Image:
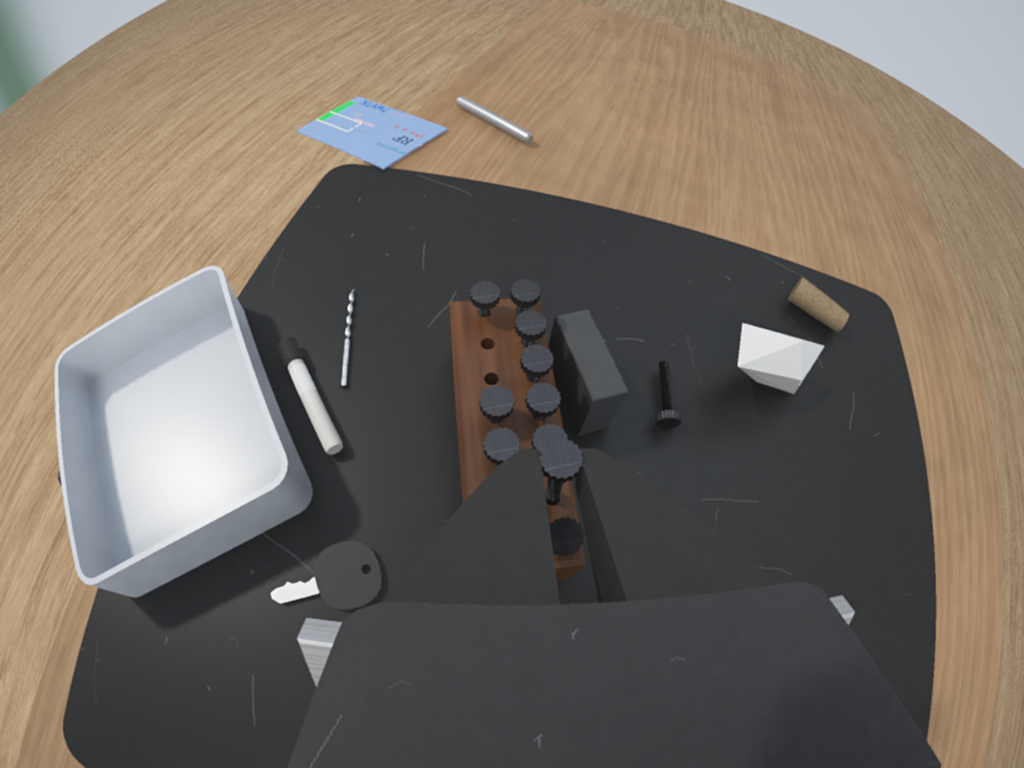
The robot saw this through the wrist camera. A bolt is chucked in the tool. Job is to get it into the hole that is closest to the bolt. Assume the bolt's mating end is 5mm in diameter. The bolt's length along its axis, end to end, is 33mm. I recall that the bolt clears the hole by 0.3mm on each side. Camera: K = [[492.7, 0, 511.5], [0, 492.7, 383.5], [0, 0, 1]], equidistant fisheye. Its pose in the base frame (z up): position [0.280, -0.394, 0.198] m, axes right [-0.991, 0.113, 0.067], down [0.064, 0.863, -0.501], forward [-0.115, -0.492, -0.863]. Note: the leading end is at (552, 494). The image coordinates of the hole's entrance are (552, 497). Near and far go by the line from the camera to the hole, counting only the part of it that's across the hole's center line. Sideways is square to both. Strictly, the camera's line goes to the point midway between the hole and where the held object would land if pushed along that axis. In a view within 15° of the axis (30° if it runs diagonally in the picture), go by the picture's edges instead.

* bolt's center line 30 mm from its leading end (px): (560, 462)
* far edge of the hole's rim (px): (555, 491)
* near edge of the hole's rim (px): (548, 504)
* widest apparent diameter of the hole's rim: 16 px
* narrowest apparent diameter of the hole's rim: 15 px
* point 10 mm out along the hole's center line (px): (556, 488)
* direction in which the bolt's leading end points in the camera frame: [0.00, 0.50, 0.86]
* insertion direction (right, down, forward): [-0.07, 0.50, 0.86]
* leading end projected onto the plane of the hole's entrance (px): (551, 496)
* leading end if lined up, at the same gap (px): (553, 496)

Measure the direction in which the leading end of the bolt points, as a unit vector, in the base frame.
[-0.07, 0.01, -1.00]

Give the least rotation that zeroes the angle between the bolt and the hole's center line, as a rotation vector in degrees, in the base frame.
[-1, -4, 0]

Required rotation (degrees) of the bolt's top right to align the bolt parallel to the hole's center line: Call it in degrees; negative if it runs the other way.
3.5

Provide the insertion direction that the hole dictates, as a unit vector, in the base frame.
[0.00, 0.00, -1.00]
